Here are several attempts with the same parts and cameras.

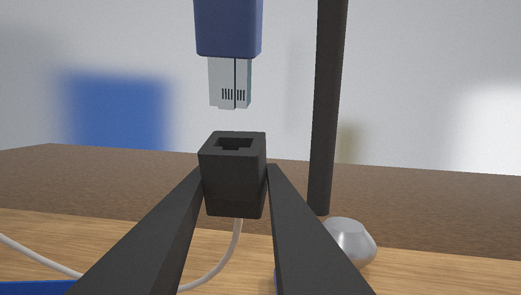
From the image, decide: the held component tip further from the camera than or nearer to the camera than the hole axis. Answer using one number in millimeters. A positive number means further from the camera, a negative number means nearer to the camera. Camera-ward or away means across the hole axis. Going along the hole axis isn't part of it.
2.6
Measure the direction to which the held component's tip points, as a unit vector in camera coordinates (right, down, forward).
[-0.04, 0.89, 0.46]

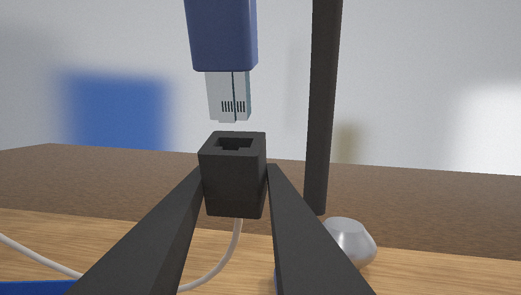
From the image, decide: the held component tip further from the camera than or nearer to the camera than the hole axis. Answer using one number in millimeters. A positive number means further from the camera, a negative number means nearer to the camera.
0.0
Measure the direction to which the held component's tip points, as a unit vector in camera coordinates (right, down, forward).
[0.03, 0.89, 0.45]

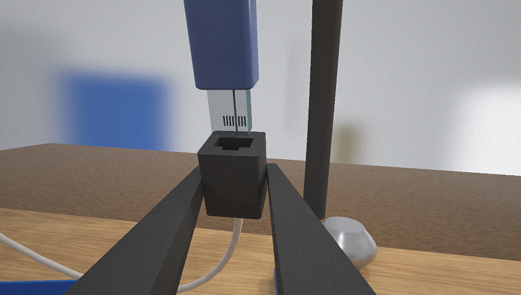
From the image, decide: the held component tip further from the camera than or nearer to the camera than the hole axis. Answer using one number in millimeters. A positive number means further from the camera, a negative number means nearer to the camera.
0.0
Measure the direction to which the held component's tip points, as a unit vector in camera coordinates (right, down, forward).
[0.04, 0.89, 0.45]
